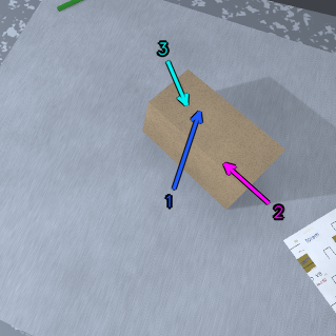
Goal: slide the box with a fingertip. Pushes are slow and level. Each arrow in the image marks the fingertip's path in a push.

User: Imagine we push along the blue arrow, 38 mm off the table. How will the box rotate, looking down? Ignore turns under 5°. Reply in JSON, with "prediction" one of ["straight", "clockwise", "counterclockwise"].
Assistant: {"prediction": "clockwise"}
